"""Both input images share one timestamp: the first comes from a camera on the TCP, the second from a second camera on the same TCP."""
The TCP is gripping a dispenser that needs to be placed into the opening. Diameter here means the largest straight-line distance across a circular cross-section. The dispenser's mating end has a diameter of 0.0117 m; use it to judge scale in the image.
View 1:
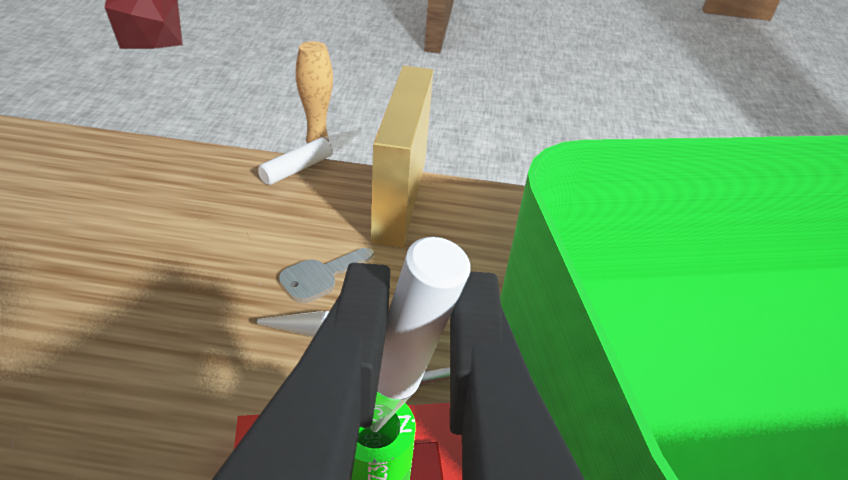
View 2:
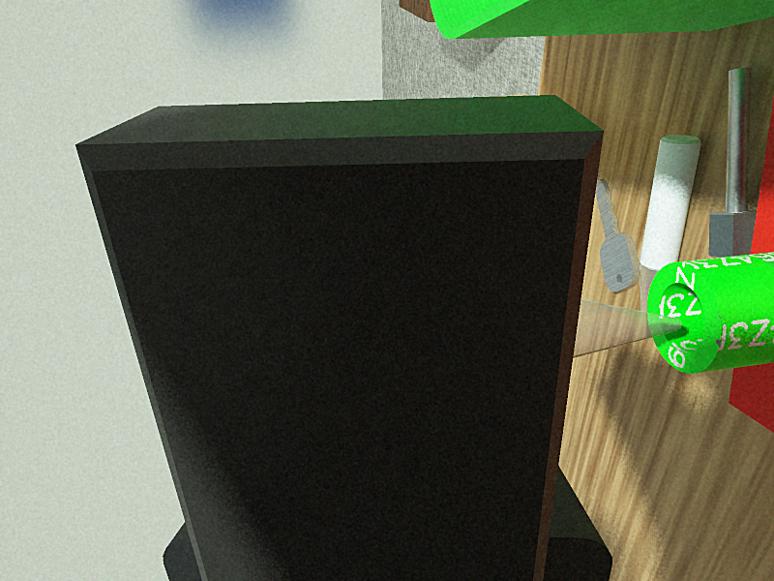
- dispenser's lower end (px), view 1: [374, 427]
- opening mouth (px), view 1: [375, 425]
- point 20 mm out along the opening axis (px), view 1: [377, 380]
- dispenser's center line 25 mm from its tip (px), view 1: [392, 381]
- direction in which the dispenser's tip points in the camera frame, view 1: [-0.22, 0.65, 0.72]
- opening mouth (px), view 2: [680, 317]
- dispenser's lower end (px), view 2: [676, 324]
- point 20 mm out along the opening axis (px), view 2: [584, 329]
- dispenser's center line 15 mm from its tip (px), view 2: [611, 326]
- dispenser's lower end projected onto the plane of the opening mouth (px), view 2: [687, 323]
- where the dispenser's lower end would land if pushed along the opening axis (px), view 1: [374, 432]

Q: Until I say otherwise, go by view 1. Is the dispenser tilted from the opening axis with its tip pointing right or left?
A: left

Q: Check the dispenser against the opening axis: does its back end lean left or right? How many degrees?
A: 9° right

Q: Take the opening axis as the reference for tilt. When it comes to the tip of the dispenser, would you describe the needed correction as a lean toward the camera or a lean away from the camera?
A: Toward

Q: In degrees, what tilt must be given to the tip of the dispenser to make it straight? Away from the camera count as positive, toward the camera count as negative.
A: -7°

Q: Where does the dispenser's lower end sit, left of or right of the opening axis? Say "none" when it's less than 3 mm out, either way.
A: none

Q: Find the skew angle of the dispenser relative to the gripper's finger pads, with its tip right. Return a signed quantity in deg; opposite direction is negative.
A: -10

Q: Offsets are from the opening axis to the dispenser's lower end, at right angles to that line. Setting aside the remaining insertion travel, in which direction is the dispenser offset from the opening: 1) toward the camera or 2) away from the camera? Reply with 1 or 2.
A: 1

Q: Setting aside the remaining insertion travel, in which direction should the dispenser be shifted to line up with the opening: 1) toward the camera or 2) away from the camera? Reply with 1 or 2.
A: 2

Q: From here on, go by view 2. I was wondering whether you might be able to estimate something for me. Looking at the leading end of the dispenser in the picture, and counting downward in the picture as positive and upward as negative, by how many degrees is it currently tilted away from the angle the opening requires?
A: +4°

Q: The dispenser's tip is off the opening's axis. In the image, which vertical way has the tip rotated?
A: Down

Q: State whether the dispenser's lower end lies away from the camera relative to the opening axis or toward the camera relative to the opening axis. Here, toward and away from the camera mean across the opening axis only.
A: toward

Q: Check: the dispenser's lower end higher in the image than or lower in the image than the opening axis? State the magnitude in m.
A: 0.0012 m lower

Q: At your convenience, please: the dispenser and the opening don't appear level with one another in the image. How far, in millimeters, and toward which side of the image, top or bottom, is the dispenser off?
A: Toward the bottom, 1.2 mm
